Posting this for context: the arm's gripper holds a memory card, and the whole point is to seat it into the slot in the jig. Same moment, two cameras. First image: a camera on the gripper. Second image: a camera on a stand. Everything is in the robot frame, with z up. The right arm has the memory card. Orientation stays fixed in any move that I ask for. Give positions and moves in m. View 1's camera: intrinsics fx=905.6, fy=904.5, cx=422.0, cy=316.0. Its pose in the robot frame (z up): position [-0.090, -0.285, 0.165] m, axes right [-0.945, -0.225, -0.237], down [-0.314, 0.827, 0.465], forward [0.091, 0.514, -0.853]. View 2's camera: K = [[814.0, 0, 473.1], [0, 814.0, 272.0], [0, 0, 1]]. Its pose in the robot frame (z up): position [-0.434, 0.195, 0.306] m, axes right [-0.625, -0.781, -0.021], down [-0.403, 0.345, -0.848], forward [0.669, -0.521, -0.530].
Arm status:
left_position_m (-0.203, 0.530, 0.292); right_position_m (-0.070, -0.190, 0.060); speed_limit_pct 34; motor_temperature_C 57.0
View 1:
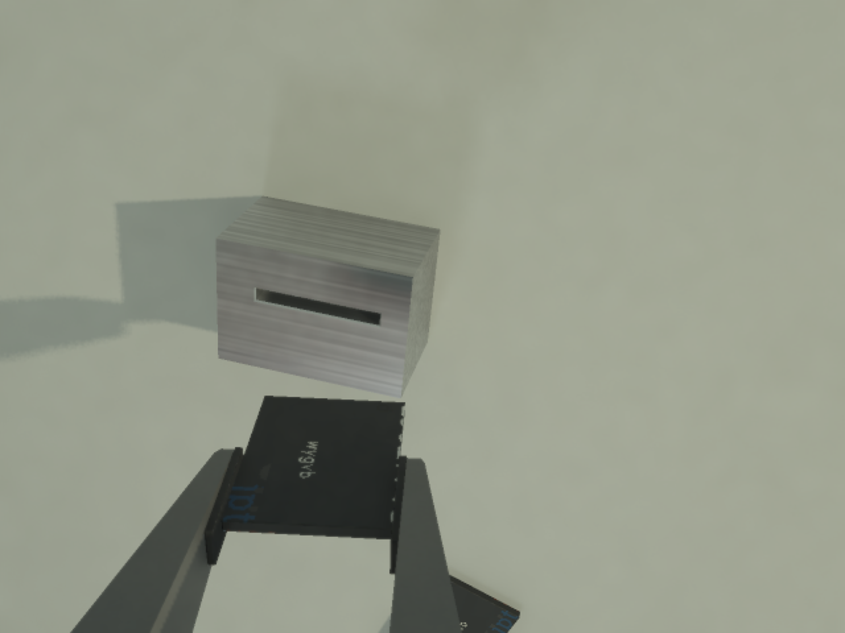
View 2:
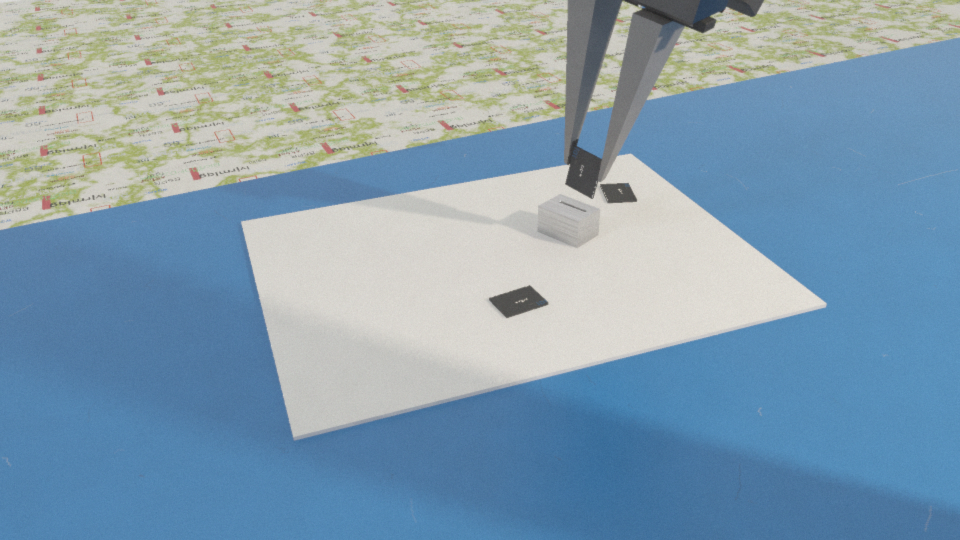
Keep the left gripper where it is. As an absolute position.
(-0.203, 0.530, 0.292)
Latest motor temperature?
57.0 C
